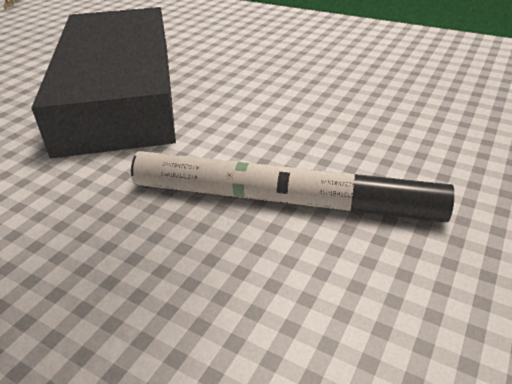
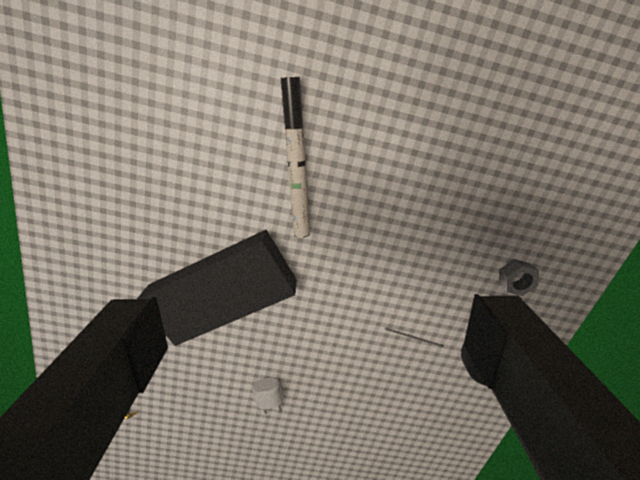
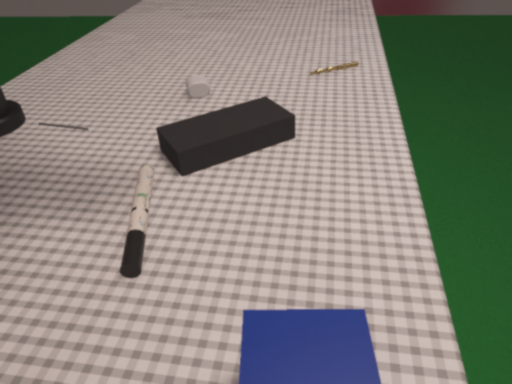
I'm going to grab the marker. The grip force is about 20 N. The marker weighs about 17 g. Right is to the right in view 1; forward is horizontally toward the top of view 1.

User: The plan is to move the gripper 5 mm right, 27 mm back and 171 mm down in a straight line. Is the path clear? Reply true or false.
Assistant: true
